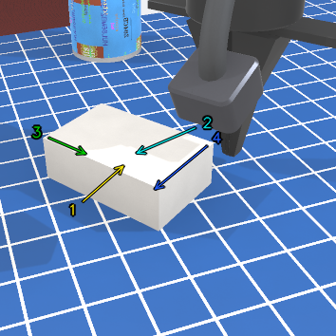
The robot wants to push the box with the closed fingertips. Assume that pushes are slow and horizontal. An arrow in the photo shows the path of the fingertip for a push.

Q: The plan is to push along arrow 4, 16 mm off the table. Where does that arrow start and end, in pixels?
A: From [206, 146] to [155, 188]

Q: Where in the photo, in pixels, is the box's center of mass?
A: [127, 160]

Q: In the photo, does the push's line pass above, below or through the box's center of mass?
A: Below it

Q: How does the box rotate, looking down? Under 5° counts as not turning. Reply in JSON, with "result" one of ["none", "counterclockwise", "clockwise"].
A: {"result": "clockwise"}
